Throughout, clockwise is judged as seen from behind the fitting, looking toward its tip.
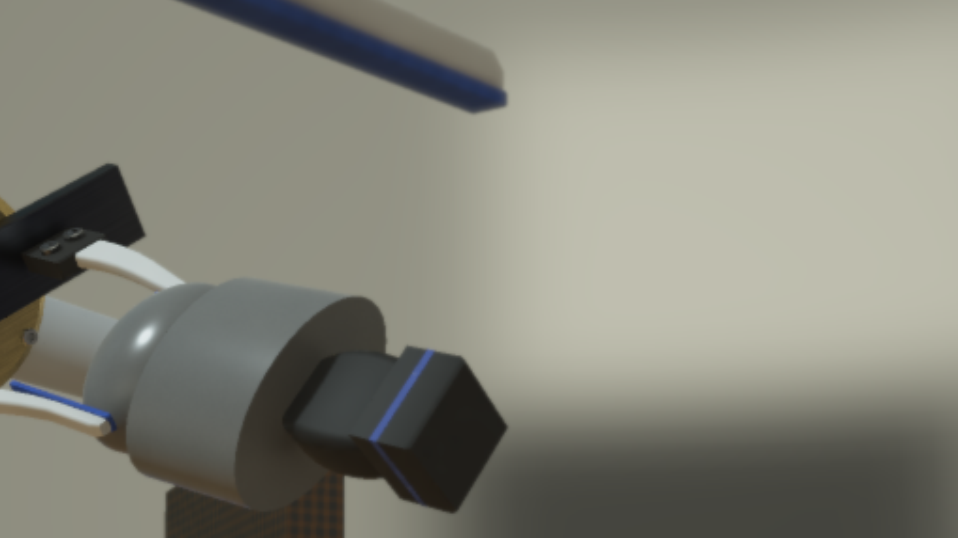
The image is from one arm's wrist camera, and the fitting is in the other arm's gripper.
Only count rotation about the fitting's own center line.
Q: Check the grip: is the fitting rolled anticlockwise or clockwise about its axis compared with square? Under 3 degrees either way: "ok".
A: clockwise

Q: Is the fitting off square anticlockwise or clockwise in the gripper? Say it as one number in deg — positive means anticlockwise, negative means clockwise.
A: -19
